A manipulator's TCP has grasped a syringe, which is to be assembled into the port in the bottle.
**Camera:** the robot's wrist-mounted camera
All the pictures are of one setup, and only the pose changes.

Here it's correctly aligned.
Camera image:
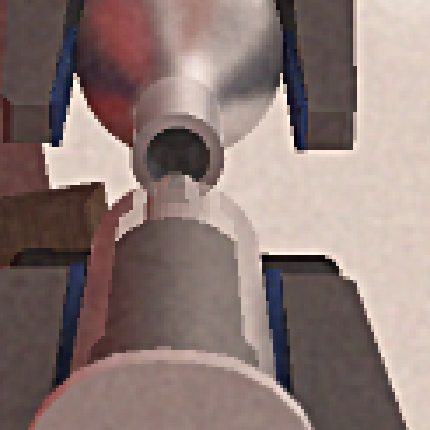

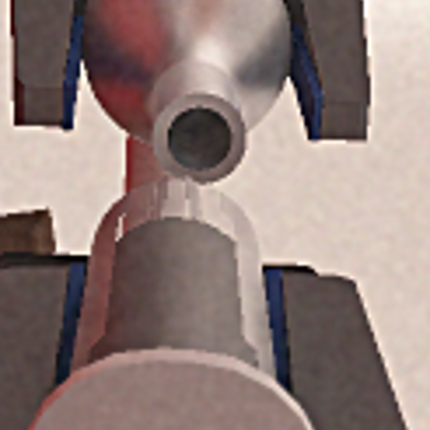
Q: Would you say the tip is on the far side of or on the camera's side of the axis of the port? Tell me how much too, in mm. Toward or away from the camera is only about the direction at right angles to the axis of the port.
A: Far side, 2 mm
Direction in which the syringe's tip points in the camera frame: [0.03, -0.21, 0.98]

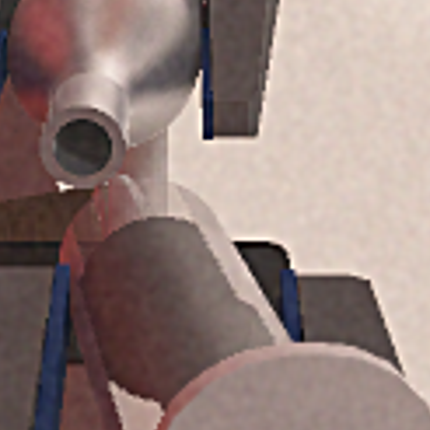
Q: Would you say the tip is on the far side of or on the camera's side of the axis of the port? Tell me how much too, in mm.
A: Camera's side, 4 mm
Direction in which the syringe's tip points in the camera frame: [-0.15, -0.21, 0.97]

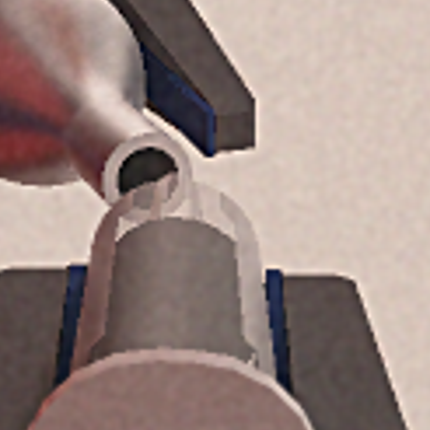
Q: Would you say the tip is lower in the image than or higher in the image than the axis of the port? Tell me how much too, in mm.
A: Higher, 2 mm
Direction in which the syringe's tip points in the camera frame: [0.03, -0.21, 0.98]

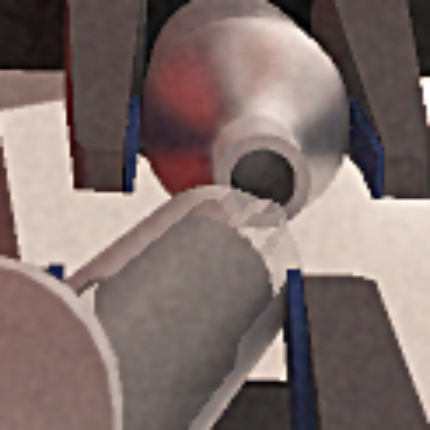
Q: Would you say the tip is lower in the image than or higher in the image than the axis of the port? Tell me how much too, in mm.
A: Lower, 2 mm
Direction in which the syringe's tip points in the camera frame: [0.30, -0.11, 0.95]

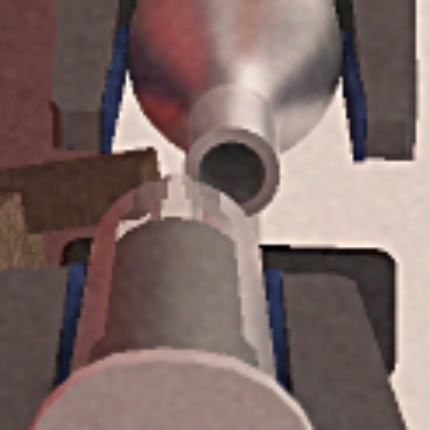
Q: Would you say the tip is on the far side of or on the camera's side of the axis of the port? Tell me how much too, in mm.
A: 0 mm
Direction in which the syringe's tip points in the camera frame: [0.03, -0.21, 0.98]

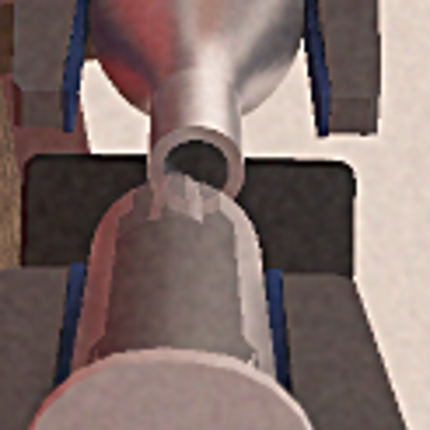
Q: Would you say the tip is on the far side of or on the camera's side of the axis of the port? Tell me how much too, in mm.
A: 0 mm
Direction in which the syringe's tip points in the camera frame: [0.03, -0.21, 0.98]

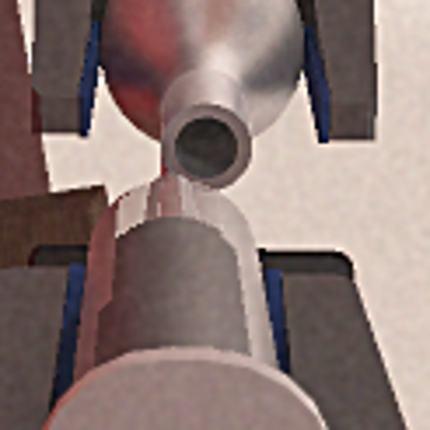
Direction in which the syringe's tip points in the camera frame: [0.01, -0.21, 0.98]
